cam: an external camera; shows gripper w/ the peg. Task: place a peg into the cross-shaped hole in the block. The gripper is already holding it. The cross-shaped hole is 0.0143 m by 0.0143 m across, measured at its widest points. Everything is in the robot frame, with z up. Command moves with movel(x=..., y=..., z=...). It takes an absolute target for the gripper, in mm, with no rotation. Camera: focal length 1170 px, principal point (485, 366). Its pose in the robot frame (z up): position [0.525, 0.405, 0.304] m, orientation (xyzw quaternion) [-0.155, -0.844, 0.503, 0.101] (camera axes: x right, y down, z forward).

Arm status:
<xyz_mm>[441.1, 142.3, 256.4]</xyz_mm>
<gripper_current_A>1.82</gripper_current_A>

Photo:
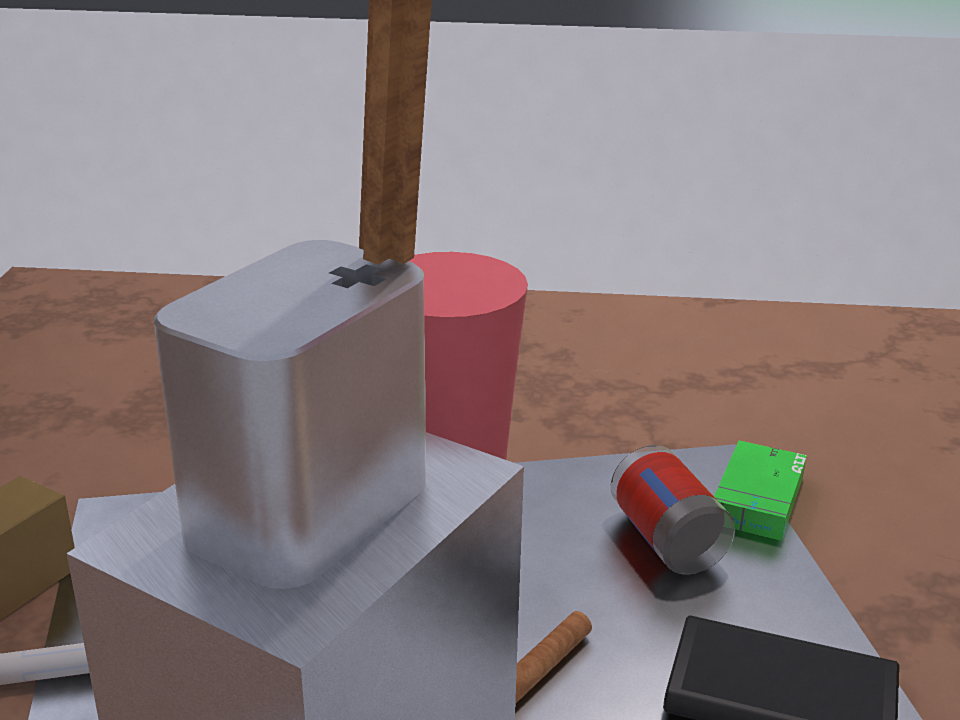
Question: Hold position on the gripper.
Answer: movel(x=441.1, y=142.3, z=256.4)
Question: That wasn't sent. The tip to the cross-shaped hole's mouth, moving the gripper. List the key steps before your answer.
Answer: Now at [441.1, 142.3, 256.4]
Move by [9.7, 6.6, -2.2]
x: 441.1 + 9.7 = 450.8
y: 142.3 + 6.6 = 148.9
z: 256.4 - 2.2 = 254.2
So: movel(x=450.8, y=148.9, z=254.2)
